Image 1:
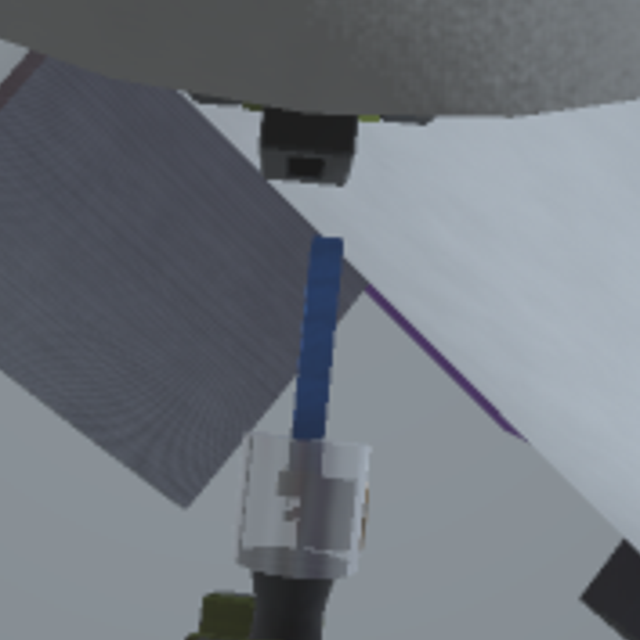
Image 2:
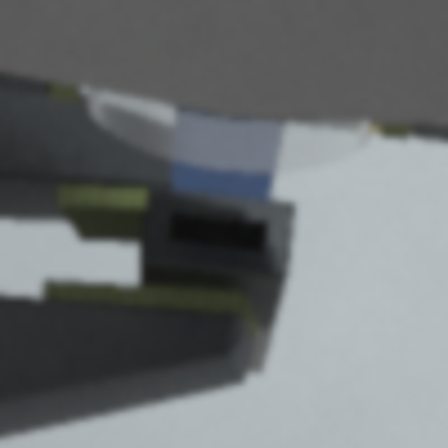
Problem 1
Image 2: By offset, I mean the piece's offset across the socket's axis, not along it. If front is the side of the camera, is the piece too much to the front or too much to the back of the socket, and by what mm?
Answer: Too much to the back, 3 mm.
